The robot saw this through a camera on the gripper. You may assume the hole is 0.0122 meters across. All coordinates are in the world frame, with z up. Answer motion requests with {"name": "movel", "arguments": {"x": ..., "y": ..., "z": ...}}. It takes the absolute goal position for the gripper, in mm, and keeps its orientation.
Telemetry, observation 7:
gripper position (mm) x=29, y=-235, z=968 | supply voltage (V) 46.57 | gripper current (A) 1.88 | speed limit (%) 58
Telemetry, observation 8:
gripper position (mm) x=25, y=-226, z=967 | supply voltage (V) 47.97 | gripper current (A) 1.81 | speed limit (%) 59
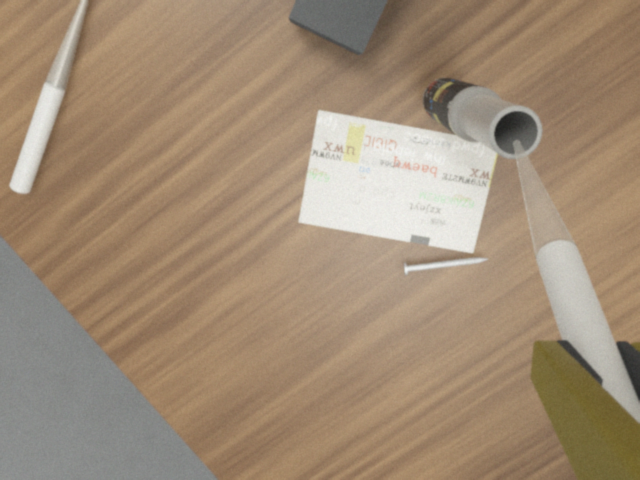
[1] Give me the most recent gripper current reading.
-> 1.81 A

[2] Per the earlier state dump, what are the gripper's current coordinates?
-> x=25, y=-226, z=967
